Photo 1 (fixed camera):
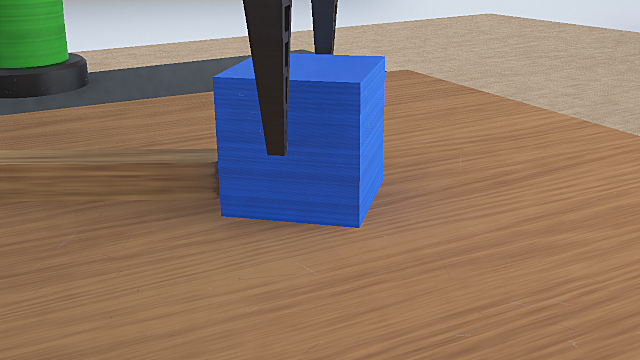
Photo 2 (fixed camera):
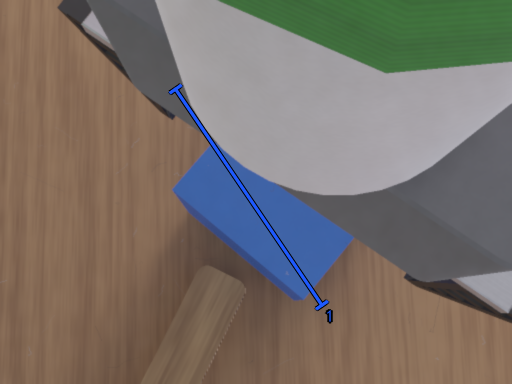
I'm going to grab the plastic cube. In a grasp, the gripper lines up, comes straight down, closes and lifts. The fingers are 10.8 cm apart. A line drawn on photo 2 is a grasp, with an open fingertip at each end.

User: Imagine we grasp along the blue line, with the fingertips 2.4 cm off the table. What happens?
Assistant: It's held firmly, and lifts cleanly.
